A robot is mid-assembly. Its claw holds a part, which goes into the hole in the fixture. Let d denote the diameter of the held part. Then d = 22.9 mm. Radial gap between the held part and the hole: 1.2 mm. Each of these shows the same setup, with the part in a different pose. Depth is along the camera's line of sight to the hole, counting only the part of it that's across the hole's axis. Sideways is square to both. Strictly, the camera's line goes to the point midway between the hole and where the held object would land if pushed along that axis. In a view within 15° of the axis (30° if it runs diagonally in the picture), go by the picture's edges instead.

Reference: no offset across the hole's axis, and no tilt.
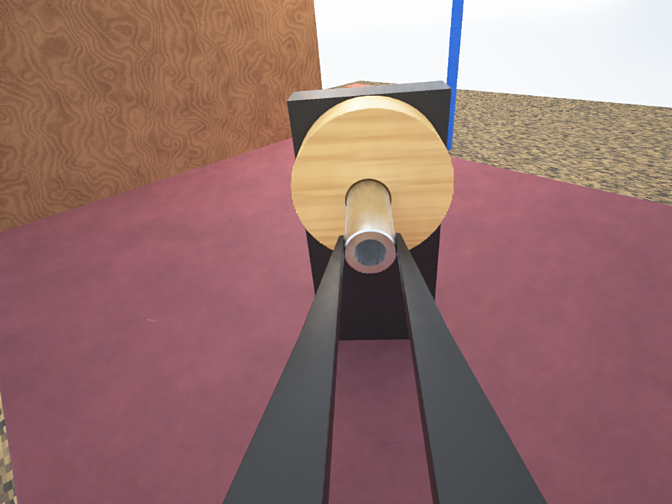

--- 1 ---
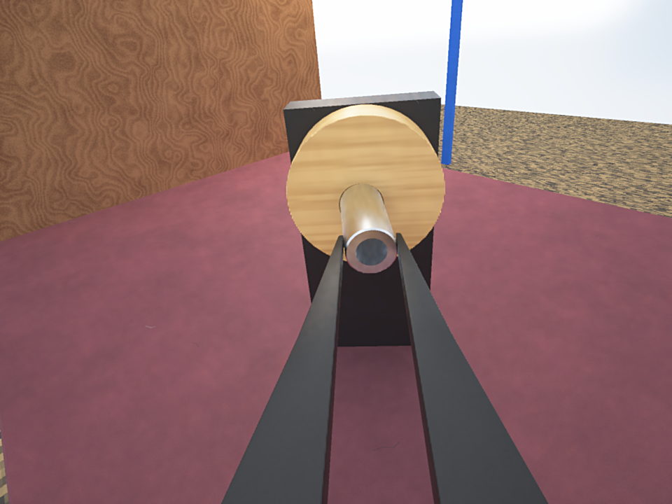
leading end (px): (361, 203)
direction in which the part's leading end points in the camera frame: [-0.03, -0.51, 0.86]
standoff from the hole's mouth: 4 mm

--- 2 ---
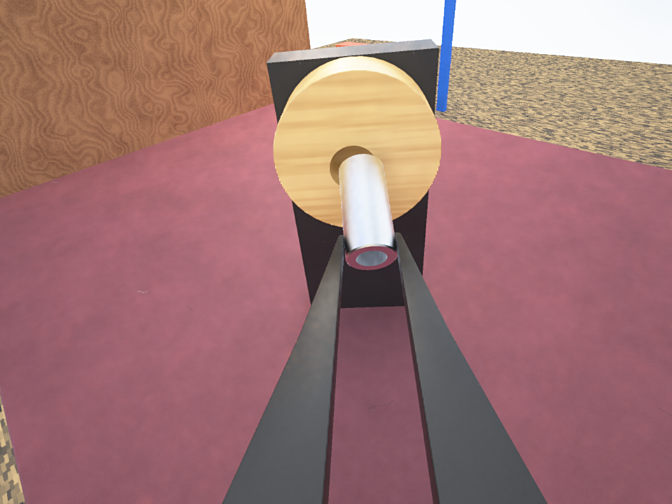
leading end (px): (361, 170)
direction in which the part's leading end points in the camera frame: [-0.06, -0.86, 0.51]
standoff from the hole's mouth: 8 mm

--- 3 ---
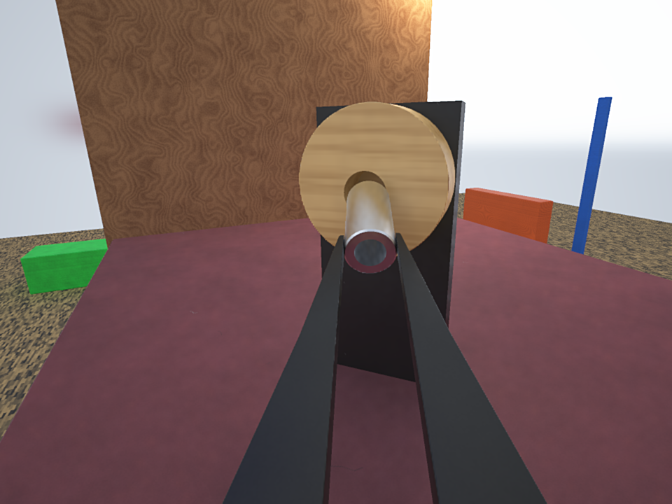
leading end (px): (368, 200)
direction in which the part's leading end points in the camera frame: [0.05, -0.54, 0.84]
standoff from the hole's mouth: 7 mm

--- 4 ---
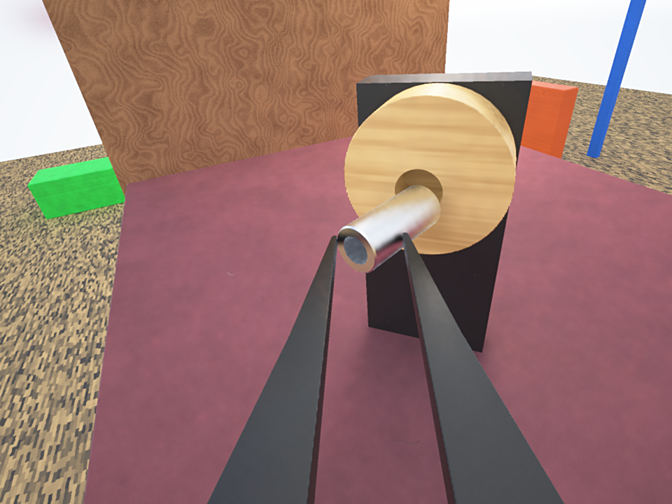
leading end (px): (420, 206)
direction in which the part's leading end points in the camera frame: [0.68, -0.44, 0.58]
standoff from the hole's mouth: 7 mm

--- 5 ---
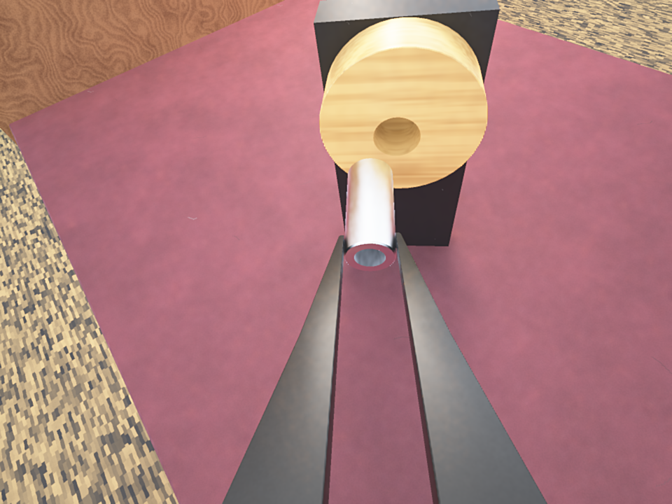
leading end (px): (370, 175)
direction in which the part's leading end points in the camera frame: [0.05, -0.81, 0.58]
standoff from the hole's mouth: 25 mm

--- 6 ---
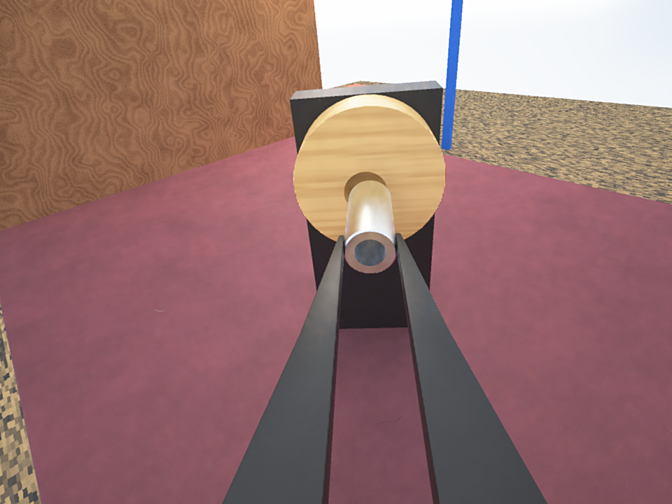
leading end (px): (369, 200)
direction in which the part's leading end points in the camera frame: [0.07, -0.55, 0.83]
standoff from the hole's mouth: 16 mm

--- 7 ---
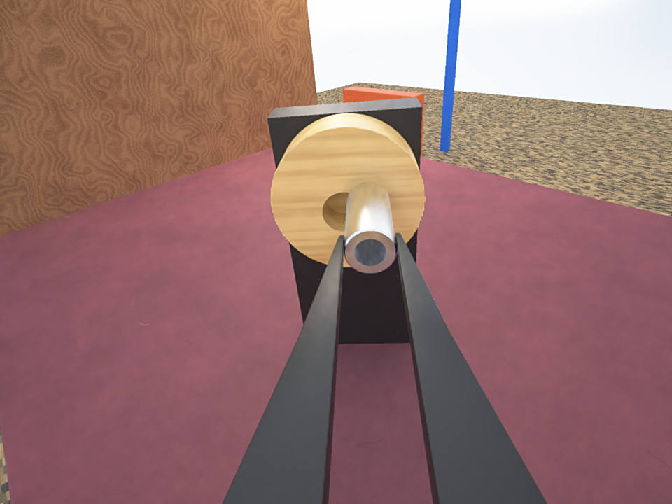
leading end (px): (368, 201)
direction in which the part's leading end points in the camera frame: [0.05, -0.53, 0.84]
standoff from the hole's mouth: 6 mm
